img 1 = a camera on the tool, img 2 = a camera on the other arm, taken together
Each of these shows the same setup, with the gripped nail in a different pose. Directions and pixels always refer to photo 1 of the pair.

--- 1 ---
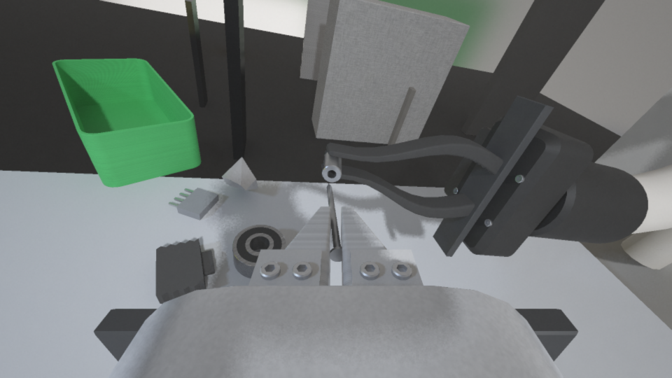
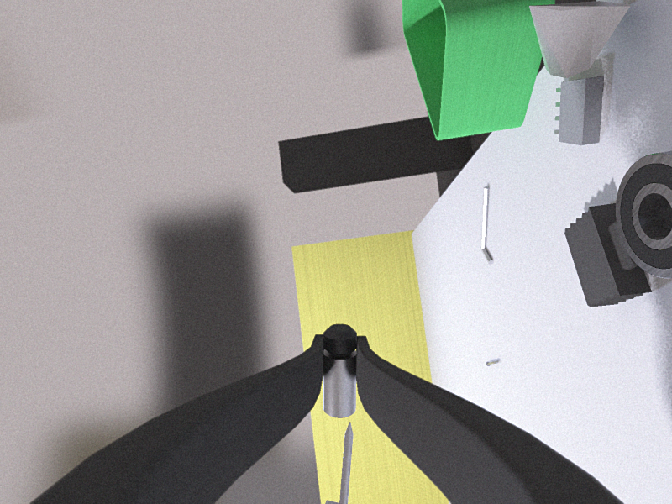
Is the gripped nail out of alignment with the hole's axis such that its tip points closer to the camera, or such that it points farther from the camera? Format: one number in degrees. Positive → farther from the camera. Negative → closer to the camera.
3

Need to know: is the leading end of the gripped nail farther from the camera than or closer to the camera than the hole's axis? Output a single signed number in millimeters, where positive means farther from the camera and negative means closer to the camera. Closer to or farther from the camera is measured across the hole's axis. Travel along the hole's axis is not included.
3.1

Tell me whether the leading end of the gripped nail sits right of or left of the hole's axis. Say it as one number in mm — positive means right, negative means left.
-1.2

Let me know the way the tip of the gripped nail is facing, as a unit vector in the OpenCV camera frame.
[-0.09, -0.49, 0.87]

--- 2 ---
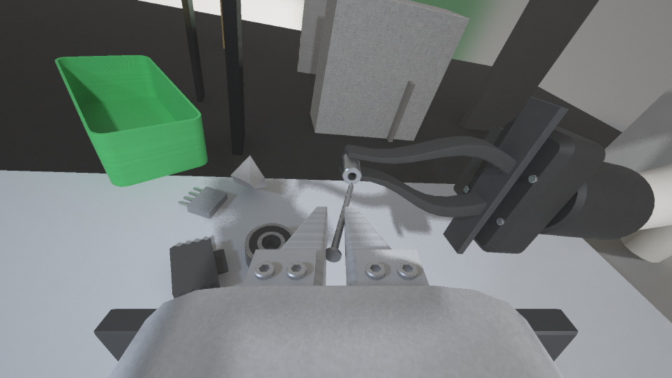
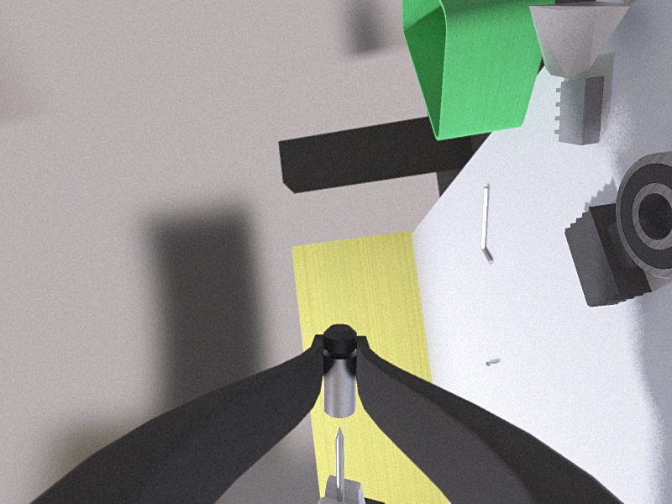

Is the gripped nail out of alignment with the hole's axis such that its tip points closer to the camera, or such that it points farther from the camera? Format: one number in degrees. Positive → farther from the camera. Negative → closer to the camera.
3

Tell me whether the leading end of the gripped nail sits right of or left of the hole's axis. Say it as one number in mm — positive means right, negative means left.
-0.3

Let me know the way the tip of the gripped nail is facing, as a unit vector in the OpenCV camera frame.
[0.18, -0.50, 0.85]

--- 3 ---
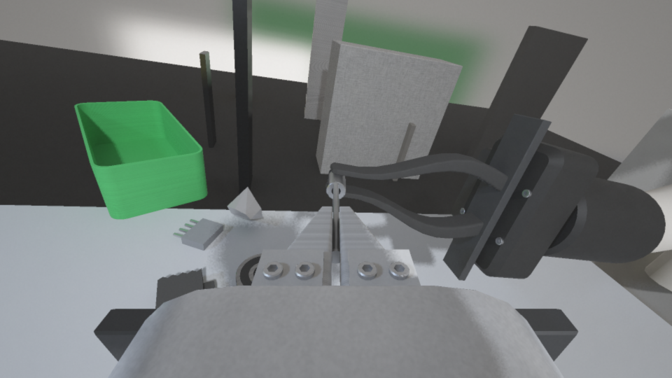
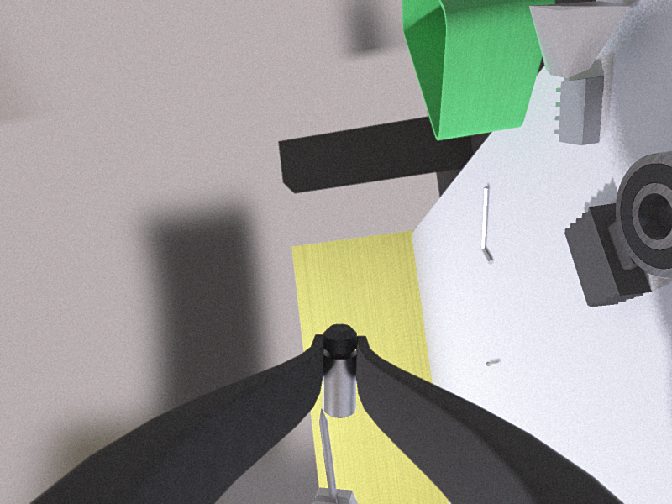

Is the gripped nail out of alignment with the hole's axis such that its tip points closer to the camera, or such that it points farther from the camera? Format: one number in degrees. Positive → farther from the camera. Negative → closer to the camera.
-8

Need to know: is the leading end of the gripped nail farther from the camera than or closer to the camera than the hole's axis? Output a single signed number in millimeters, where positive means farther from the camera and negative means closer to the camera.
-5.8

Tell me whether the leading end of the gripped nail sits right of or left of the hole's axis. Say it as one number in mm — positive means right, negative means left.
-0.3

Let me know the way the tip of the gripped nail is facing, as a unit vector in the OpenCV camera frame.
[0.00, -0.52, 0.85]

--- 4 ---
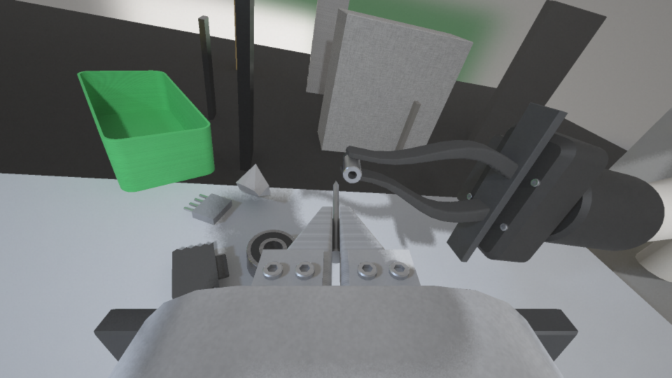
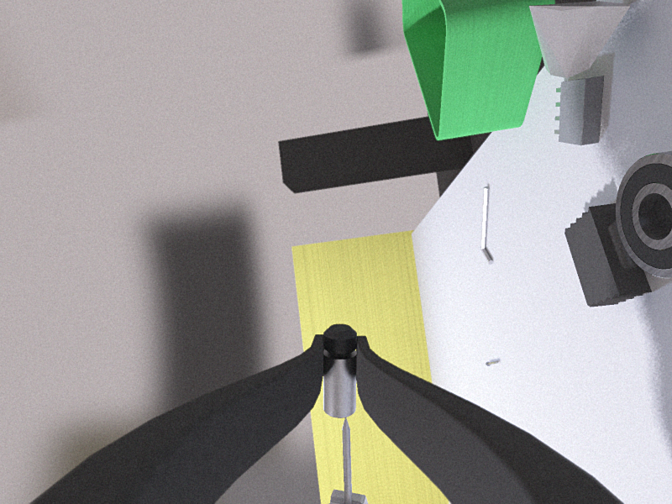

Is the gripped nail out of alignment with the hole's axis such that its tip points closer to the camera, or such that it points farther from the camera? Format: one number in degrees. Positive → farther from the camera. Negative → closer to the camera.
-3

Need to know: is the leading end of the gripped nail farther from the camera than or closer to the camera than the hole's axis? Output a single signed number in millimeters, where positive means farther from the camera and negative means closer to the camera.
-0.4

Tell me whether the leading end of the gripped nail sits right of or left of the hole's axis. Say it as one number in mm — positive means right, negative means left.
-8.4

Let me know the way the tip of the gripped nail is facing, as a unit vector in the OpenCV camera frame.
[0.00, -0.52, 0.85]

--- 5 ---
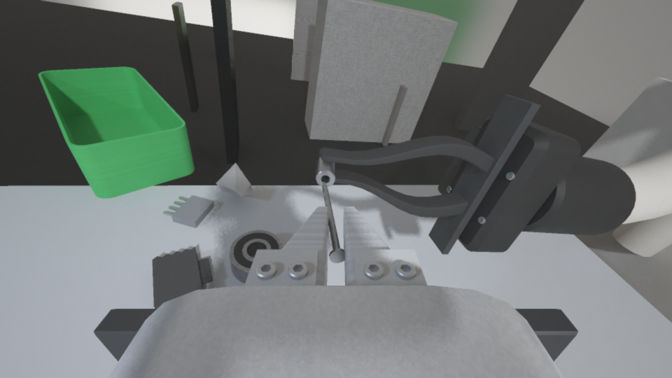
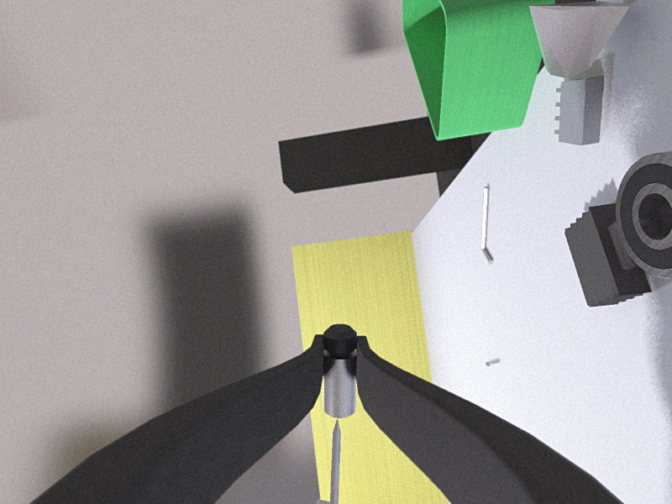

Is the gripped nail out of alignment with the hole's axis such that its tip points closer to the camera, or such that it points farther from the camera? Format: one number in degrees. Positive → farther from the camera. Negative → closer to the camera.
0

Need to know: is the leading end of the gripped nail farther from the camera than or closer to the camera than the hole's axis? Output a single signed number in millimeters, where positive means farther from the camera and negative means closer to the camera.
-0.9

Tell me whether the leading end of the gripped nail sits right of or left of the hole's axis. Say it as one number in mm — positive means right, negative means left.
-0.9

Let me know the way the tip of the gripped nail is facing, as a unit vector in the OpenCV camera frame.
[-0.13, -0.52, 0.85]
